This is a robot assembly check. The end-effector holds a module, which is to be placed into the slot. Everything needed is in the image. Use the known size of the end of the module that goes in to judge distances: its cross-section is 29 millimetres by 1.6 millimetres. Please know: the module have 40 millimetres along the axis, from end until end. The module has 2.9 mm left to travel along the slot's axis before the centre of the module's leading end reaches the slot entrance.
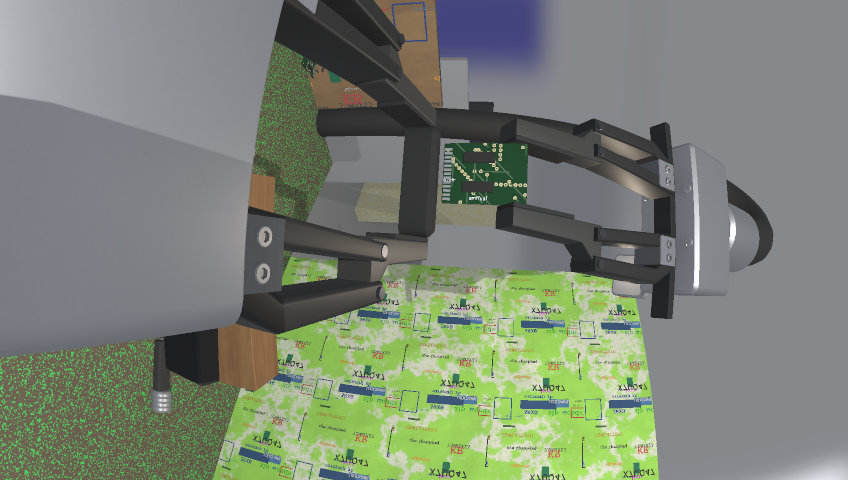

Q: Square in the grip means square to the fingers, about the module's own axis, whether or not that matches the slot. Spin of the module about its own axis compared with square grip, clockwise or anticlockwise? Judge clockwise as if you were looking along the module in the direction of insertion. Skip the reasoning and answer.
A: anticlockwise

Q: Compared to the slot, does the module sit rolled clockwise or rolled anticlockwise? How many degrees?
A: 0 degrees

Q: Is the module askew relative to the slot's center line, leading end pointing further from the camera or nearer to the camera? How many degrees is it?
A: 0 degrees
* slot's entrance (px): [437, 172]
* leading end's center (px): [443, 173]
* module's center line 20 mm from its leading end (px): [485, 173]
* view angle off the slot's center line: 75 degrees
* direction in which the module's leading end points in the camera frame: [-0.96, -0.05, 0.29]
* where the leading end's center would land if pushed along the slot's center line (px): [437, 173]
